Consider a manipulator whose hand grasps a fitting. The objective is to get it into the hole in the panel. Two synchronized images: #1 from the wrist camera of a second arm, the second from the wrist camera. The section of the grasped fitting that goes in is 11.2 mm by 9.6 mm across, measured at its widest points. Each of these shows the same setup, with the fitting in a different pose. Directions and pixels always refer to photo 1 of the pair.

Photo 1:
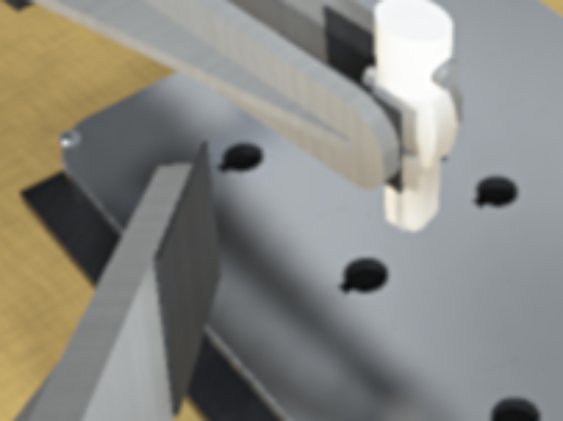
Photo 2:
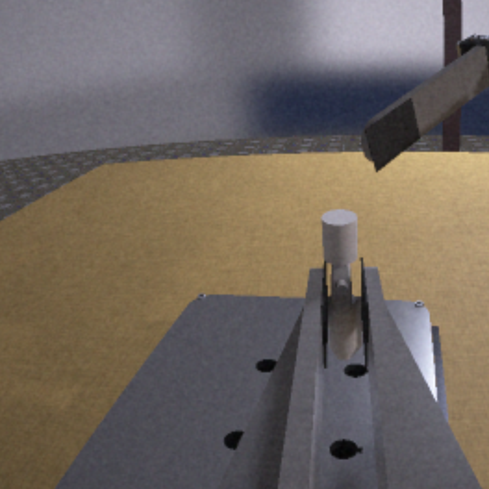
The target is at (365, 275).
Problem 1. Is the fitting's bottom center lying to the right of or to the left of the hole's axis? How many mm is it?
right, 10.4 mm
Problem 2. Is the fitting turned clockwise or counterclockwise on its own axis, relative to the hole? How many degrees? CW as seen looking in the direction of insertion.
counterclockwise, 6.6°
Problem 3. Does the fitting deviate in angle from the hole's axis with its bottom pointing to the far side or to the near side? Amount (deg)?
near side, 0.1°
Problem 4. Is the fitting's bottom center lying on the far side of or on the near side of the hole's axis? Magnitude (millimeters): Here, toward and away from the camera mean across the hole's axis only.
near side, 11.7 mm
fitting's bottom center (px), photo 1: (413, 222)
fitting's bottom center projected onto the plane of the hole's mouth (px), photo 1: (414, 315)
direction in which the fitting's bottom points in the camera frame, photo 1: [0.00, 0.73, 0.69]

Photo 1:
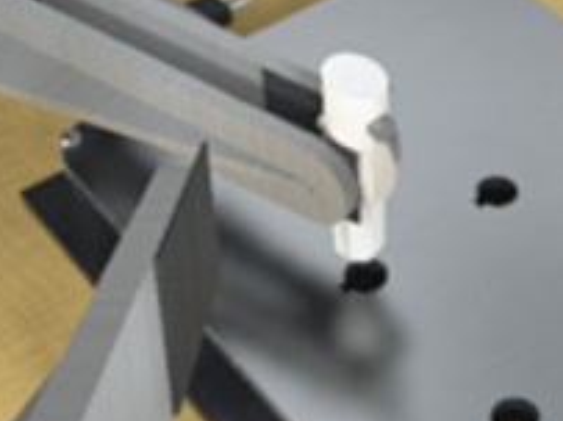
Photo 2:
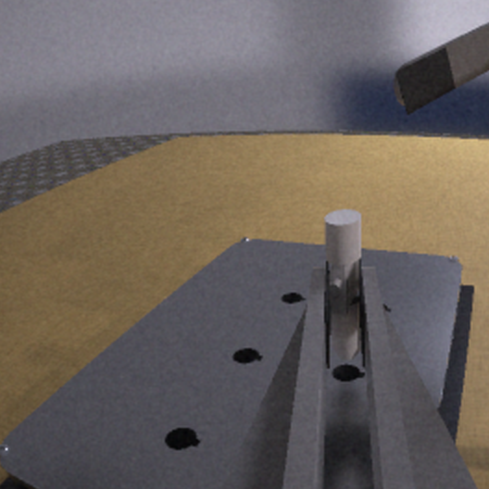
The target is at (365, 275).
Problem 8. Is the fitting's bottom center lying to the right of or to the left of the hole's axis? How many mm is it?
left, 0.2 mm
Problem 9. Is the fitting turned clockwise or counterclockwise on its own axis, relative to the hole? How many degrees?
0.0°
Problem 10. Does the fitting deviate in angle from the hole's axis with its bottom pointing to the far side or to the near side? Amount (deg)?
far side, 0.2°
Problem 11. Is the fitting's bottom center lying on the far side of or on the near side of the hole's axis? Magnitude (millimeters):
far side, 0.2 mm
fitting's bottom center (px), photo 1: (363, 253)
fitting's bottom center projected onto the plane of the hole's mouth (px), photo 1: (364, 274)
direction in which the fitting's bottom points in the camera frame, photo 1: [0.00, 0.72, 0.69]
